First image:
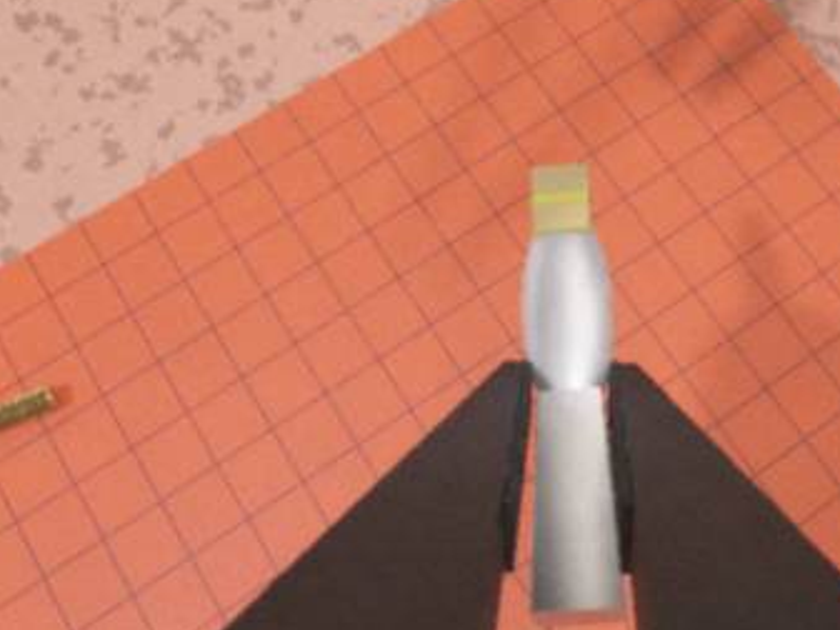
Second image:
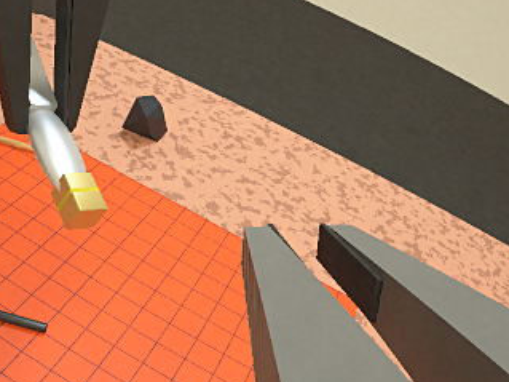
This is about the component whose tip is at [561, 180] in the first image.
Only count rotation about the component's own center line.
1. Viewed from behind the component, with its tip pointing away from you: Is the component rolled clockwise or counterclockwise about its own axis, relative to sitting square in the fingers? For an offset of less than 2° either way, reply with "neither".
counterclockwise
